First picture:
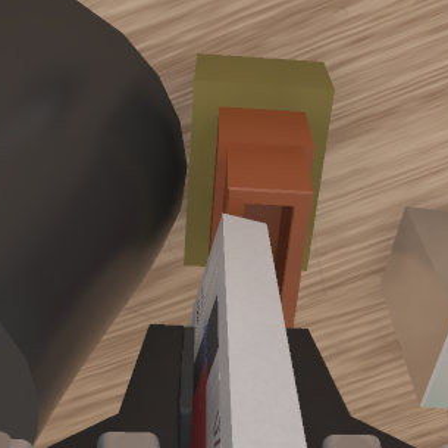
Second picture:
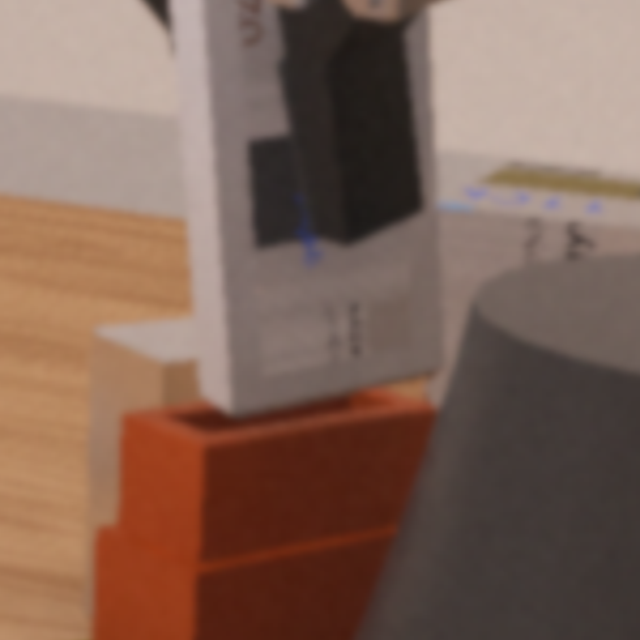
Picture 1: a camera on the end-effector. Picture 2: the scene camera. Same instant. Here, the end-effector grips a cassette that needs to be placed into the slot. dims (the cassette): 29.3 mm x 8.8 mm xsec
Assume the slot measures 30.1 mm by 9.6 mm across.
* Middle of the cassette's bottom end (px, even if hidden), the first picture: [223, 279]
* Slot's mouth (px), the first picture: [262, 267]
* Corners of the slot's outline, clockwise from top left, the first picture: [244, 204], [293, 207], [277, 324], [233, 322]
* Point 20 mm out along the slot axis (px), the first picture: [268, 341]
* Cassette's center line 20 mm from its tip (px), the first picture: [225, 347]
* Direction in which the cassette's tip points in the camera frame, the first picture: [-0.07, -0.29, 0.96]
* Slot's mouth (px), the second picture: [282, 408]
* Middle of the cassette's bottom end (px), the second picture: [324, 389]
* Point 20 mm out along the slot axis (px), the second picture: [289, 252]
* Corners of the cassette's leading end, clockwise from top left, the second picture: [213, 404], [407, 362], [432, 376], [236, 418]
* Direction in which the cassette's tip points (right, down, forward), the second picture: [0.04, 0.93, 0.36]
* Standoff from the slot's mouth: 4 mm
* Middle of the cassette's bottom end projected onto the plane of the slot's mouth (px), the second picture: [322, 423]
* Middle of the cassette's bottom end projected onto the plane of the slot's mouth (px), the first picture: [223, 265]

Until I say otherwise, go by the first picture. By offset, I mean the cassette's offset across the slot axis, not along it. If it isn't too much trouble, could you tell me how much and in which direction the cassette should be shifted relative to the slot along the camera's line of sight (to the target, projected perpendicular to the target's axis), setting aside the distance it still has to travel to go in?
1 mm away from the camera

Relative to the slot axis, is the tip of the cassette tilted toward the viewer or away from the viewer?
Away

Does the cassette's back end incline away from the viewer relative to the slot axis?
No

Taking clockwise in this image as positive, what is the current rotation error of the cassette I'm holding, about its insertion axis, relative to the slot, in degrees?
+12°

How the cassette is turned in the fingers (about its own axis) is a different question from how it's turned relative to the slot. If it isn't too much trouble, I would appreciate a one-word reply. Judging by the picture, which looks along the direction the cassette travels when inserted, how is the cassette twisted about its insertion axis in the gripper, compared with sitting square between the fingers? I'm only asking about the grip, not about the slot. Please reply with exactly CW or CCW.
CW

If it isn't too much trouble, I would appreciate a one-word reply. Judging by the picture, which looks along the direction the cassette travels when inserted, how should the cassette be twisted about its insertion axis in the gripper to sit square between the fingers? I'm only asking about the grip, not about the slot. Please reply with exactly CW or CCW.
CCW

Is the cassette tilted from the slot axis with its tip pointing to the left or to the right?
Left

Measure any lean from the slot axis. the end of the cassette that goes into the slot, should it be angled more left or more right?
right
